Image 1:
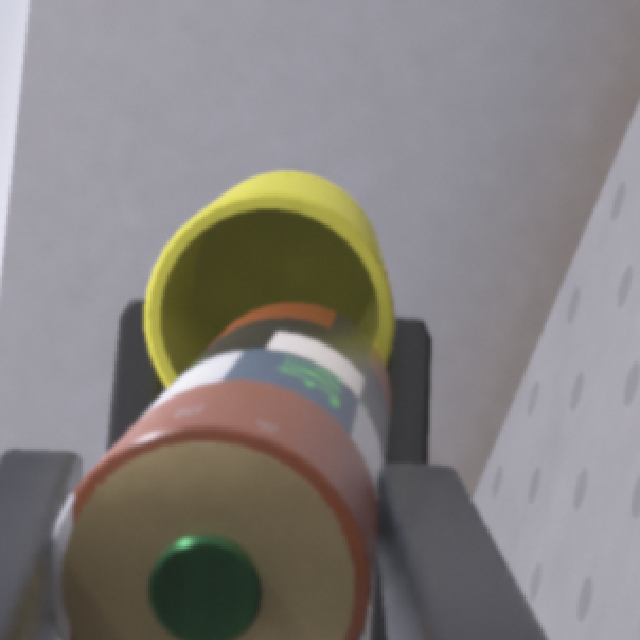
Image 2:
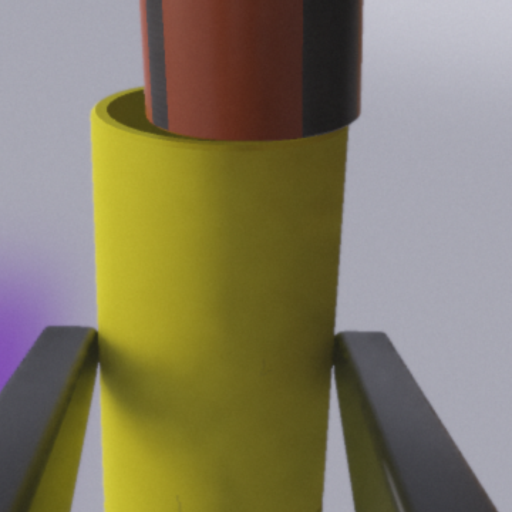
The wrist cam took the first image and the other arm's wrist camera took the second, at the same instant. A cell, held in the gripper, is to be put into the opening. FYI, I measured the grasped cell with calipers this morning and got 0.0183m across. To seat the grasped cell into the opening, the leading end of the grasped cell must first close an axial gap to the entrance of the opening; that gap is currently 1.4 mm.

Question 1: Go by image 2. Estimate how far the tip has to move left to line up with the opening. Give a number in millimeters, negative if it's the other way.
2.9
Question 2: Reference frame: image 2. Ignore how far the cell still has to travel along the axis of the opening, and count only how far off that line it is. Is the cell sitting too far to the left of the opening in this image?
No
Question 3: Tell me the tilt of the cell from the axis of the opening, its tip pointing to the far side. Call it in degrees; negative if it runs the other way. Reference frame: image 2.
0
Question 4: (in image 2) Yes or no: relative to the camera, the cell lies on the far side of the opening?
No
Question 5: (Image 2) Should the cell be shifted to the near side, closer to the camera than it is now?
No
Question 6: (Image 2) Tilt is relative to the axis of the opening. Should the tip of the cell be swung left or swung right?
It should be swung left.
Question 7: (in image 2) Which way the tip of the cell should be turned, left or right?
It should be turned to the left.
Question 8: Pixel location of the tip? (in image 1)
[294, 399]
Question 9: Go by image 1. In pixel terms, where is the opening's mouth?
[269, 320]
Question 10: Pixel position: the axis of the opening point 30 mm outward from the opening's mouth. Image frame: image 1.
[253, 369]
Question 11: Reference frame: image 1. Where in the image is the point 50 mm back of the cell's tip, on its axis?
[236, 524]
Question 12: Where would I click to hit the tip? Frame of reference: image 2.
[253, 115]
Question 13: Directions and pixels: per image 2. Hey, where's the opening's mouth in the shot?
[221, 110]
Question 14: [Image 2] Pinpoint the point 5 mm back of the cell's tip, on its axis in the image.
[252, 56]
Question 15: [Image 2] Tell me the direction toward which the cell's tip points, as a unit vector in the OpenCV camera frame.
[0.00, 0.90, 0.44]
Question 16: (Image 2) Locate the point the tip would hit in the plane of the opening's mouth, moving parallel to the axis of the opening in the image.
[253, 132]
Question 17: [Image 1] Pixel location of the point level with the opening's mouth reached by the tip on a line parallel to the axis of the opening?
[294, 396]
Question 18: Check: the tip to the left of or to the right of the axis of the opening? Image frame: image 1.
right
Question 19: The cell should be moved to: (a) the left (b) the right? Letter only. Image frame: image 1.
a
